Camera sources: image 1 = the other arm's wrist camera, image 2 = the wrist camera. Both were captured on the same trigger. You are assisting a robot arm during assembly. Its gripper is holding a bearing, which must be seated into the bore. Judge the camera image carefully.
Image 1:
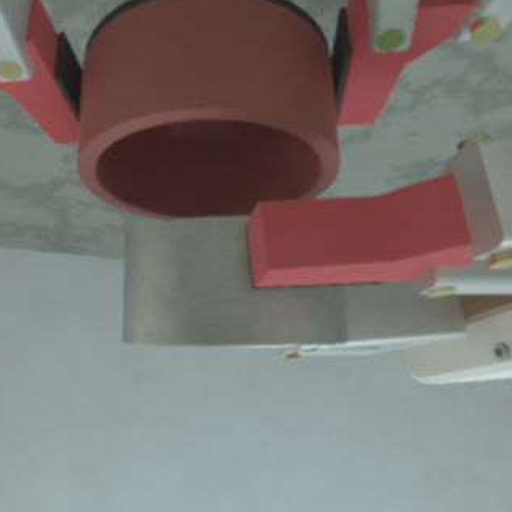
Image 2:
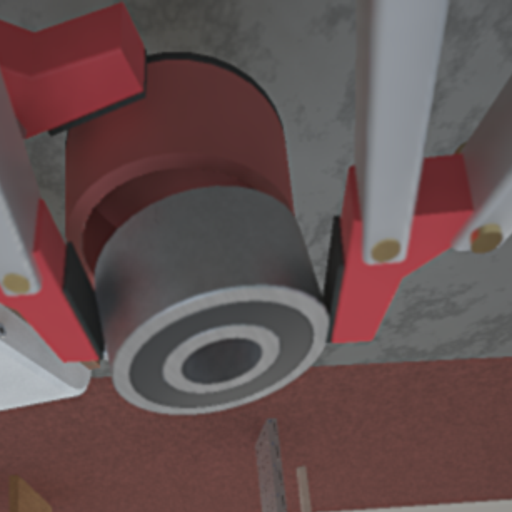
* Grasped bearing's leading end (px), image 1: (233, 238)
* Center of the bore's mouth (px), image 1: (208, 179)
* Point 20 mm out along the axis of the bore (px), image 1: (209, 271)
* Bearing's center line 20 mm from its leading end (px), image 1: (234, 333)
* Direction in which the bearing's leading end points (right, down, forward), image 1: [0.00, -0.99, 0.13]
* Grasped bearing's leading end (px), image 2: (199, 276)
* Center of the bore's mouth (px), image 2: (182, 253)
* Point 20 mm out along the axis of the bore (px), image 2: (187, 327)
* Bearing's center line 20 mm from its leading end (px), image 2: (219, 355)
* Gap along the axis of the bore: 11.5 mm
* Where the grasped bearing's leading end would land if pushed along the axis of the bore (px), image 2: (196, 232)
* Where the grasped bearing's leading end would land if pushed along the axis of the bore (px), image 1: (232, 188)

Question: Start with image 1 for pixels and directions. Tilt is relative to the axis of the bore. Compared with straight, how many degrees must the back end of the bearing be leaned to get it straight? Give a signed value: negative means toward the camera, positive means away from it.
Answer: -9°

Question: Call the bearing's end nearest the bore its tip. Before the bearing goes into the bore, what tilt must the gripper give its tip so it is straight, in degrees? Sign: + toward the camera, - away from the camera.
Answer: -9°

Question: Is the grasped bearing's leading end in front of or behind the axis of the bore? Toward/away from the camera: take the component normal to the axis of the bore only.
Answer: Behind

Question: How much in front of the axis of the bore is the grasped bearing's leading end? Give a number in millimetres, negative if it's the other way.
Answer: -5.3

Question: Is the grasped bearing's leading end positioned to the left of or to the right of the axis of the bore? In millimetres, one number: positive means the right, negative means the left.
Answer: 5.1

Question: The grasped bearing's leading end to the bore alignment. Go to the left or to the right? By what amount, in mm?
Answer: Left, 5.1 mm

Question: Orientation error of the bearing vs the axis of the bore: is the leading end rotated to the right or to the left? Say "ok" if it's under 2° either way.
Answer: ok

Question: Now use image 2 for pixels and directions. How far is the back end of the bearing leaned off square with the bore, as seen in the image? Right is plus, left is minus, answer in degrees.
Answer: 9°

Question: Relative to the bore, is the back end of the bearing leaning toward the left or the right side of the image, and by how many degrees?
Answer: Toward the right side, 9 degrees
